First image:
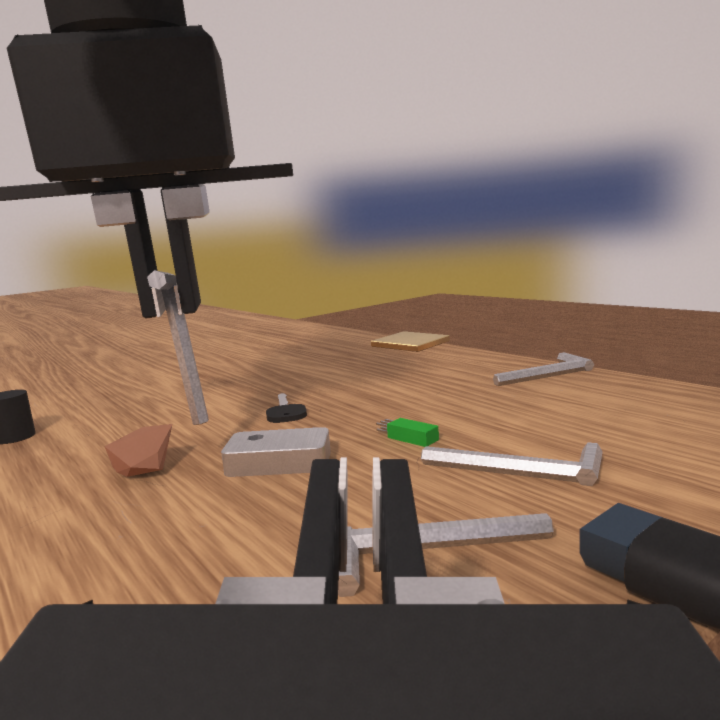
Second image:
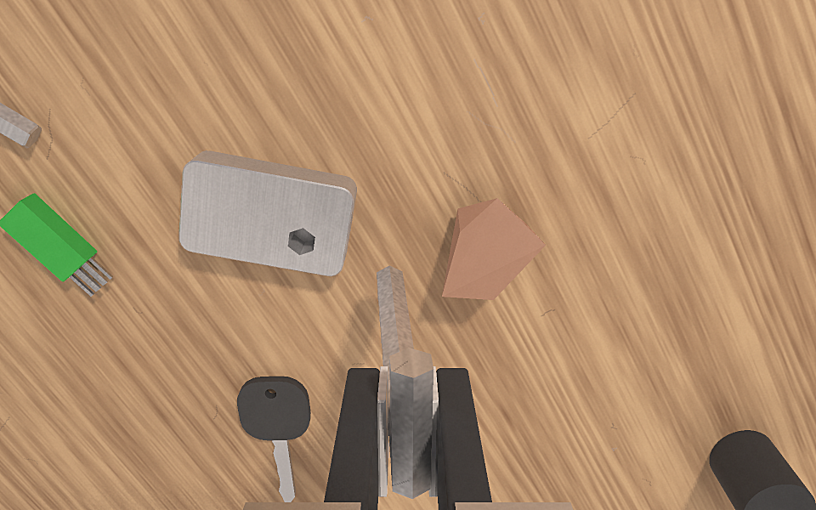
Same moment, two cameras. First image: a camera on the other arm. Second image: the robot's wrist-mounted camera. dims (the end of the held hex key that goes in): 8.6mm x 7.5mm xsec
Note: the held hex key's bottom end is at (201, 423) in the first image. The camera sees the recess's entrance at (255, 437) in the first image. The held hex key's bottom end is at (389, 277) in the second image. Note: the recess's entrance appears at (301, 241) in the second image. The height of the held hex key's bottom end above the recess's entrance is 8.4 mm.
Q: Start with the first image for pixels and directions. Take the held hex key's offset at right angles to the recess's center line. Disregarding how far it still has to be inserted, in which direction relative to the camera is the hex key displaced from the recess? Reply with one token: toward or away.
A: away
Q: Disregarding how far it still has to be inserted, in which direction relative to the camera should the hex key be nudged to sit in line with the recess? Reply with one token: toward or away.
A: toward
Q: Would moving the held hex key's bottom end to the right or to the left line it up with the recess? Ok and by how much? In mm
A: right, 25.5 mm
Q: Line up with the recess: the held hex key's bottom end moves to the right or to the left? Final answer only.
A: right
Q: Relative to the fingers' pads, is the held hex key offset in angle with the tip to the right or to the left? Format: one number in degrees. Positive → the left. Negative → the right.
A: -5
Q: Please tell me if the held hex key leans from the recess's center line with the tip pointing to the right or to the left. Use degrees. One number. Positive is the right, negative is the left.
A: 5
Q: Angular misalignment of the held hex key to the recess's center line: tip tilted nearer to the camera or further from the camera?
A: nearer
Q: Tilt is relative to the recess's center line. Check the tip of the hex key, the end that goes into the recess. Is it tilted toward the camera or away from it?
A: Toward the camera
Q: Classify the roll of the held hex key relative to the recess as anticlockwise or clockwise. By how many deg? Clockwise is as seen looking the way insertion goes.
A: anticlockwise, 11°
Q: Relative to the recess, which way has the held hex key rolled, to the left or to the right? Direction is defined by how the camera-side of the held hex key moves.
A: right
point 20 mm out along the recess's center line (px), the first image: (250, 399)
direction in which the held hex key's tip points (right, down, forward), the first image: [0.19, 0.97, 0.13]
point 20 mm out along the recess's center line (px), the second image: (289, 268)
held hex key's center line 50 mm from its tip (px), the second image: (402, 390)
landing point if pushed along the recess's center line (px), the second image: (390, 265)
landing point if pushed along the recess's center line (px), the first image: (203, 438)
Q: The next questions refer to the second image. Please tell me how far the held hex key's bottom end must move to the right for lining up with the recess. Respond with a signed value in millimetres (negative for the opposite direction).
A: -27.7
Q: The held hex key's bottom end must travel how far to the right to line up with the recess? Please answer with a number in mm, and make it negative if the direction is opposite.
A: -27.7
